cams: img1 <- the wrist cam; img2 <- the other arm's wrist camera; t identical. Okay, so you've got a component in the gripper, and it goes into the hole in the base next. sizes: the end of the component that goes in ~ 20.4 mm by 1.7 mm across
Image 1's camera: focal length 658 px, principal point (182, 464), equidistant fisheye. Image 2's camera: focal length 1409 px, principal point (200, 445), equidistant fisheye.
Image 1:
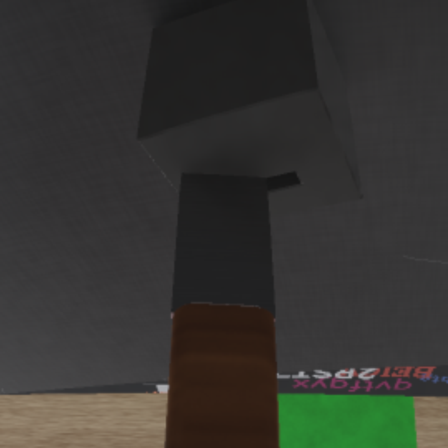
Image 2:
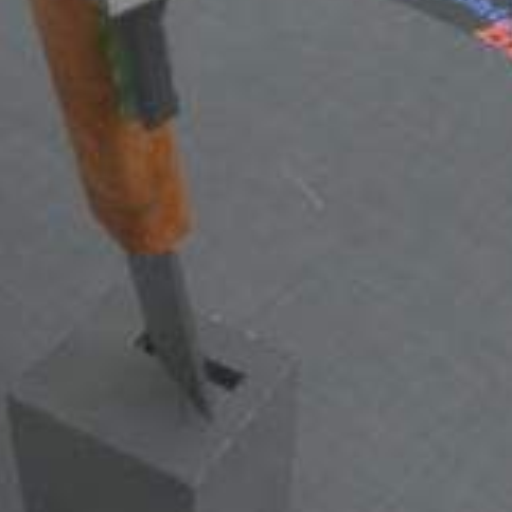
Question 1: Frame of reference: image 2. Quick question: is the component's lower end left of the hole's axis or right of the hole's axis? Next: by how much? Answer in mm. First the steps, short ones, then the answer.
Leading end at (185, 390), hole at (186, 359)
Gap along the axis ≈ 0.6 mm
Pushed straight in, it lands at (185, 392)
Its miss has a component of 2.0 px left
Scale that way ≈ 5.2 px/mm
Offset = 2.0 / 5.2 = 0.4 mm
=> Left, 0.4 mm

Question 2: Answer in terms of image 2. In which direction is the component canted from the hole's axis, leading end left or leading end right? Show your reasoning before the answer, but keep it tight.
Leading end at (185, 390)
50 mm back along its center line: (137, 202)
If it were straight, that would be at (181, 184)
The difference has a component of 44.1 px left
At about 6.1 px/mm, that's 44.1 / 6.1 = 7.2 mm
Its tail end leans asin(7.2 / 50) = 8° that way, so its leading end points right
=> Right

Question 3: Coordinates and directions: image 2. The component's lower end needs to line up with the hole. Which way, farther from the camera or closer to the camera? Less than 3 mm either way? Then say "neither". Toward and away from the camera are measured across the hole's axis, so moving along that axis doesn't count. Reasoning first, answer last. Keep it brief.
Image 2: leading end at (185, 390), hole at (186, 359)
Image 1: leading end at (223, 176), hole at (252, 189)
Let g be the gap along the axis, d the offset away from image 2's camera, and s the offset to the right in image 2
s ≈ -0.4 mm
In image 2 it looks -5.9 mm out along the axis: 0.7 g + 0.72 d = -5.9
In image 1 it looks -6.9 mm across the axis (right is positive): 0.81 d - 0.58 s = -6.9
Solving: g = 0.6 mm, d = -8.8 mm
=> Farther

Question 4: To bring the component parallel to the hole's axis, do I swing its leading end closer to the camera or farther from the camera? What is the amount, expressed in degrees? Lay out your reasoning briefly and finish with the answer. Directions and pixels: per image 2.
If it were straight, the component would be seen about 43° from end-on
It's seen about 39° from end-on
Its tail end leans 43 - 39 = 4° closer to the camera, so its leading end points farther from the camera
=> Closer, 4°

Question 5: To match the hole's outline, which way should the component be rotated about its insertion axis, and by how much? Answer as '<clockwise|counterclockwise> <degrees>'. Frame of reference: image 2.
counterclockwise 27
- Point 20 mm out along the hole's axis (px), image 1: (253, 253)
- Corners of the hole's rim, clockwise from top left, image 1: (205, 194), (295, 172), (301, 184), (213, 205)
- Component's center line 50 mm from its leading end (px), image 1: (223, 337)
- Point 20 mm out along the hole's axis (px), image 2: (185, 283)
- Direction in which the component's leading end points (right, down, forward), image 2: [0.15, 0.58, 0.80]
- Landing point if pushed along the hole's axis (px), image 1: (223, 174)
